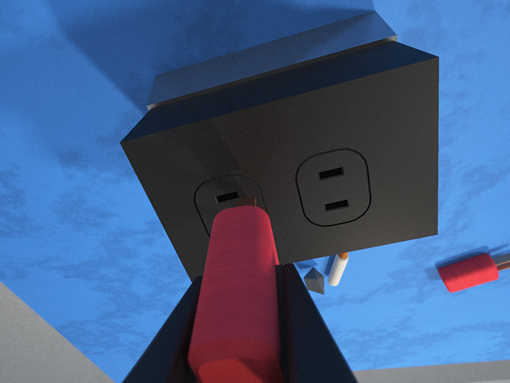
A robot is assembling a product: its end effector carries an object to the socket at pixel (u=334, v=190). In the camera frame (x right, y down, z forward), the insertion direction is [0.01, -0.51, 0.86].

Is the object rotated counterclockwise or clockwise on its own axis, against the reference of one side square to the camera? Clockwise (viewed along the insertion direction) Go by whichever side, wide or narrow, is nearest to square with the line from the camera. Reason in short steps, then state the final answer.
Across its tip, its midline runs from x=240, y=216 to x=259, y=213
Square to the camera, that would run from x=240, y=214 to x=259, y=215
So it's rolled about 13° counterclockwise
Final answer: Counterclockwise

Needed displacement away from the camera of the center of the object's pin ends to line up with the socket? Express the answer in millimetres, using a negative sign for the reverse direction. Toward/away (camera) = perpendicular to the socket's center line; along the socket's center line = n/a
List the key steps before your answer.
Tip at x=249, y=214, socket at x=334, y=190
Gap along the axis ≈ 4.6 mm
Pushed straight in, it lands at x=250, y=207
Its miss has a component of 3.7 px farther from the camera
Scale that way ≈ 2.5 px/mm
Offset = 3.7 / 2.5 = 1.5 mm
Final answer: -1.5

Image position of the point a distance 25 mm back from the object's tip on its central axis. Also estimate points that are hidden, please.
x=248, y=270

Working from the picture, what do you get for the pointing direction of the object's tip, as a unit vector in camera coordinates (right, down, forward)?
[0.01, -0.52, 0.85]
